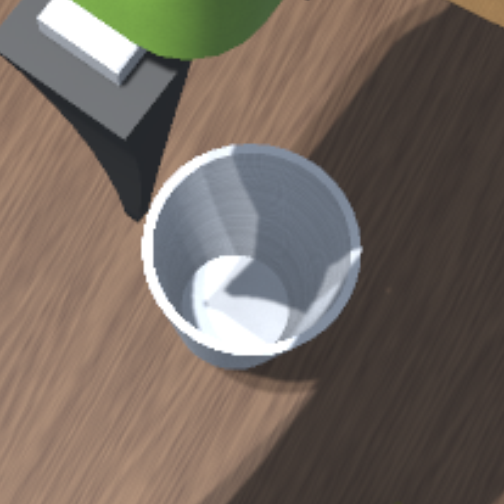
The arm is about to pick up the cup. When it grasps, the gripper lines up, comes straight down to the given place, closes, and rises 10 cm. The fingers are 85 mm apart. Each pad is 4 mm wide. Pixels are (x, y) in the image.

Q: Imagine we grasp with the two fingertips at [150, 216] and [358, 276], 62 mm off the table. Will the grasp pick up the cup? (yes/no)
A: yes
